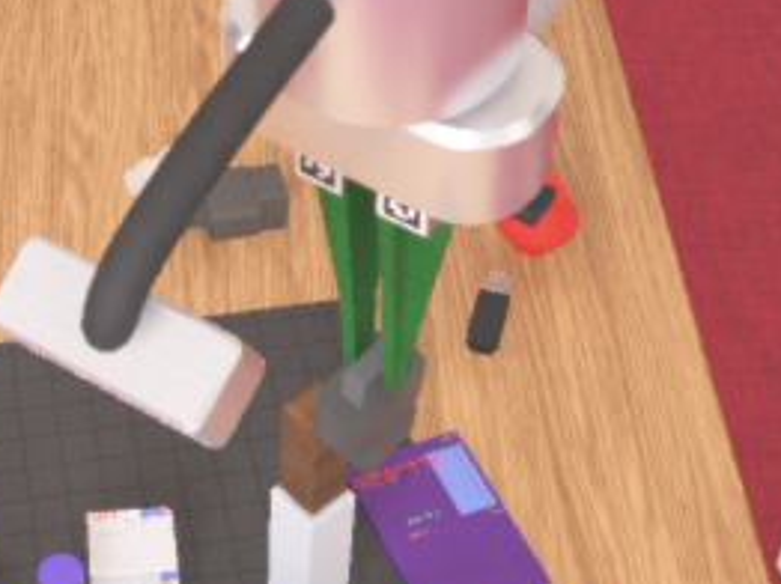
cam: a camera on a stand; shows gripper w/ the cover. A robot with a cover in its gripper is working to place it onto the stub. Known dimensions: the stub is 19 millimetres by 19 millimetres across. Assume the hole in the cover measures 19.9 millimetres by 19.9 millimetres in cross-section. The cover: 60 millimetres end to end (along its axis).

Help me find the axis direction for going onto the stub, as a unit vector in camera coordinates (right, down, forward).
[0.08, 0.71, 0.70]
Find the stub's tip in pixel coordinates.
(317,404)
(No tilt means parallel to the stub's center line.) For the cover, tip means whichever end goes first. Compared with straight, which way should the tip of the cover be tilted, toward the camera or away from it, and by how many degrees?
Toward the camera, 13°
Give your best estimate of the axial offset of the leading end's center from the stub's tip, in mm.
13.2
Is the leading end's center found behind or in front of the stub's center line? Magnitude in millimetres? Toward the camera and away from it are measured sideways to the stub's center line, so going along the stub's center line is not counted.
20.2 mm in front
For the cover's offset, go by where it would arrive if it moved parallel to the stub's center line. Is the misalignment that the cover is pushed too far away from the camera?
No
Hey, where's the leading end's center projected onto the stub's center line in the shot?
(318,382)
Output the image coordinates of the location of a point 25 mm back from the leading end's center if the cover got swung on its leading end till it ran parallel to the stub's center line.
(367,387)
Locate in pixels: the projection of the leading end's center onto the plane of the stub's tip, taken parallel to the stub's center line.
(361,452)
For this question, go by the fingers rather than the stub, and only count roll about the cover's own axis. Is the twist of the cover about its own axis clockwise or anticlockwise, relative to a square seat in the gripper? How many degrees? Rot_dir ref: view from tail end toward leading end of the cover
8° clockwise
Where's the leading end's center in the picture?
(363,430)
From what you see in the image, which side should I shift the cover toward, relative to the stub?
The left
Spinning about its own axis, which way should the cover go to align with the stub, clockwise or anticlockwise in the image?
It should go clockwise.
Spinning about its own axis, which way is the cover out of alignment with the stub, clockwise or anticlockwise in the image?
It's out anticlockwise.
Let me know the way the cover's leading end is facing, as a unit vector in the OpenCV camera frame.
[0.09, 0.54, 0.84]
